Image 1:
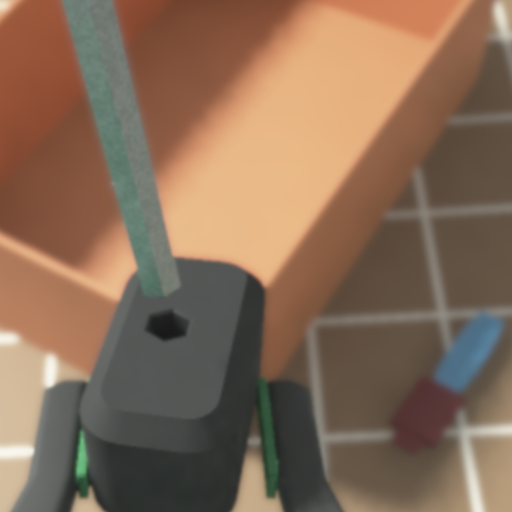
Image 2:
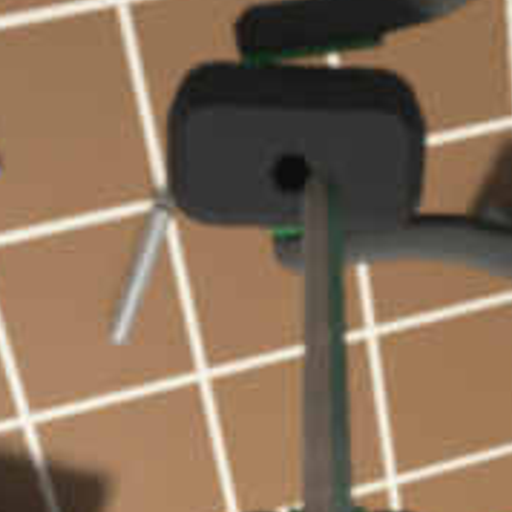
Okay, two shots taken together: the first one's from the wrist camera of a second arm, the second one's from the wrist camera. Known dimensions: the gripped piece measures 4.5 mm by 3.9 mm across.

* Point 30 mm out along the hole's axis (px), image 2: (290, 245)
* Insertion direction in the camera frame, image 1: [0.02, 0.67, 0.74]
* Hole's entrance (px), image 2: (291, 173)
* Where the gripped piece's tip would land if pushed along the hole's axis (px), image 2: (321, 173)
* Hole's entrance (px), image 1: (168, 324)
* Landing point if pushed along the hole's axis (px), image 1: (163, 345)
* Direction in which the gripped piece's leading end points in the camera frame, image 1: [0.20, 0.68, 0.70]
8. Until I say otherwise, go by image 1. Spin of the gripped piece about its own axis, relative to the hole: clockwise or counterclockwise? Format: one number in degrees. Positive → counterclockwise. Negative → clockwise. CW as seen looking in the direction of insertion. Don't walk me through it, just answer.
22.2
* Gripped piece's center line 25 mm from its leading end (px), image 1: (98, 43)
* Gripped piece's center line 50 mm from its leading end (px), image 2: (326, 435)
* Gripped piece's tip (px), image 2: (322, 190)
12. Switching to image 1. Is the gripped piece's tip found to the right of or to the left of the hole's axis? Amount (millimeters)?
Left, 0.6 mm
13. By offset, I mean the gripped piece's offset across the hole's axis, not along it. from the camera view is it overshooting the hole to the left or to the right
to the left
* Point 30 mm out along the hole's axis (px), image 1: (158, 59)
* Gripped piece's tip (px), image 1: (161, 287)
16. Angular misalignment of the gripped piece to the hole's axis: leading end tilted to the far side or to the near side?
Near side
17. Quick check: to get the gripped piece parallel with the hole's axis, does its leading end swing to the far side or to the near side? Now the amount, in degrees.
Far side, 2.5 deg
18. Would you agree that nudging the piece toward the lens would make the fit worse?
Yes
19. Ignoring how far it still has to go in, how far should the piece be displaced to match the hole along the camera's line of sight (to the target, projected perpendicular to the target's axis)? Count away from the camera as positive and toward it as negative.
+3.5 mm
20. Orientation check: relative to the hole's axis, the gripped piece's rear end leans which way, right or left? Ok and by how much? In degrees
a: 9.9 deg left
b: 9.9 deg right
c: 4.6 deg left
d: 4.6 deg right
a
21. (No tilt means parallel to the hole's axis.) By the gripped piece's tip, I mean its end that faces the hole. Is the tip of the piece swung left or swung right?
It's swung right.
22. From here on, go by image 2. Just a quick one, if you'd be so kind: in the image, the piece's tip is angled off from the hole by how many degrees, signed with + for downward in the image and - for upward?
-10.2°
